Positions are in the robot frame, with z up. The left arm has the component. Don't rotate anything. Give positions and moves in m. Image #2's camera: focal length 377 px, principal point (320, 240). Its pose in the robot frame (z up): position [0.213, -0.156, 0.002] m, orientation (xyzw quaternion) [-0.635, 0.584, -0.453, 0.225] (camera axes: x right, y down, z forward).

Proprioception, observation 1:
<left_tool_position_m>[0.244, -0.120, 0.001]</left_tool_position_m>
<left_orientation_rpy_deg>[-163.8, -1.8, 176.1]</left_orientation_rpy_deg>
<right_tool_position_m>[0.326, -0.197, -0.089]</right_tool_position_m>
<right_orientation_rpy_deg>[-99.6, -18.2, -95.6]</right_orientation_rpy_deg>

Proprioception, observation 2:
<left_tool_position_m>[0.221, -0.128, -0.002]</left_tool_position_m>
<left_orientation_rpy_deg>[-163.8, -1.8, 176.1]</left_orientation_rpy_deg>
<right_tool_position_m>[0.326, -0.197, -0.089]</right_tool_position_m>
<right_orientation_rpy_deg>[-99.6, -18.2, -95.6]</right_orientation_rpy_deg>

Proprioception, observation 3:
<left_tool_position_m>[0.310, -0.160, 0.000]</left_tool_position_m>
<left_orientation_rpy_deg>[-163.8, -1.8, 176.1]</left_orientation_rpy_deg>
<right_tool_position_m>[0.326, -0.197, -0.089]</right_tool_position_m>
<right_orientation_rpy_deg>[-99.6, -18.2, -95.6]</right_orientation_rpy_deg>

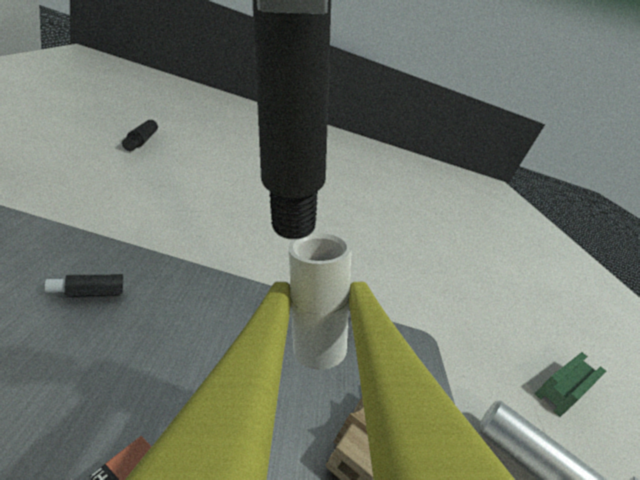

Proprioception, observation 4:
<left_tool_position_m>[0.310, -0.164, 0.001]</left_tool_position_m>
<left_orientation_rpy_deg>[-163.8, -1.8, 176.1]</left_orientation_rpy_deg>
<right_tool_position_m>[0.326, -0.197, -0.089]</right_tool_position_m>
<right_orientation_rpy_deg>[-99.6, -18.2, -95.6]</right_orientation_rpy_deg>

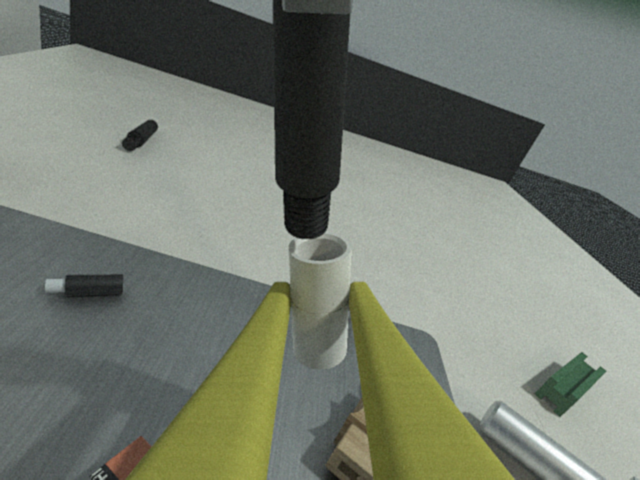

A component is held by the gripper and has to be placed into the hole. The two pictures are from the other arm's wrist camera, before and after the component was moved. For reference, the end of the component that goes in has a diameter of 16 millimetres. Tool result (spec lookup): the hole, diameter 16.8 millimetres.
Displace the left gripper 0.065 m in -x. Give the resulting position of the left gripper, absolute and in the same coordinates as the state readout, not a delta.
[0.245, -0.164, 0.001]

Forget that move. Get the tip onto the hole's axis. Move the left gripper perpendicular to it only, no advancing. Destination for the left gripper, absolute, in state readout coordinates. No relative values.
[0.310, -0.169, 0.002]

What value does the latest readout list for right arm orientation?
[-99.6, -18.2, -95.6]
